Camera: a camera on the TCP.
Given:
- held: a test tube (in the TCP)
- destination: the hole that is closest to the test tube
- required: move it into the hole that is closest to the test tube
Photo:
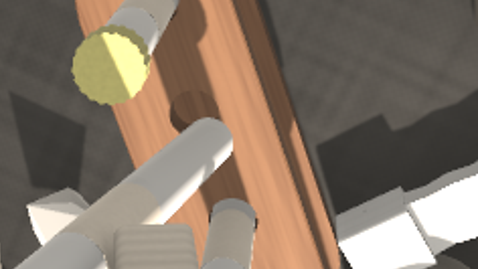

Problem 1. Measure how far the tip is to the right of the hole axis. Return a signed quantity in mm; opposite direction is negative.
4
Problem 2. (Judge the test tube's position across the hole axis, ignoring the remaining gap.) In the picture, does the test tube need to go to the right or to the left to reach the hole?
It needs to go to the left.
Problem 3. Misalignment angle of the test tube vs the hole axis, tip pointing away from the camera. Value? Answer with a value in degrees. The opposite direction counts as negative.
2
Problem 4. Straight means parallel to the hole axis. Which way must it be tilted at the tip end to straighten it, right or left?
left
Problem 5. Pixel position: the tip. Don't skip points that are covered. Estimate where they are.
x=211, y=139
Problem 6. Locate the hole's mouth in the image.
x=194, y=114
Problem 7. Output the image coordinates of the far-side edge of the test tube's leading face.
x=205, y=159
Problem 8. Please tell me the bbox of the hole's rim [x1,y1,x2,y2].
[169, 90, 219, 138]
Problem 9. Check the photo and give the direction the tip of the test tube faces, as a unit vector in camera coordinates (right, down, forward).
[0.39, -0.23, 0.89]
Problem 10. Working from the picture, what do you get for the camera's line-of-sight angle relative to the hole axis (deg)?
19
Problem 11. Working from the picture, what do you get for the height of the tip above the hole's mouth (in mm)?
13
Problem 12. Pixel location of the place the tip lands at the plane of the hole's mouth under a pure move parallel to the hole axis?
x=216, y=117
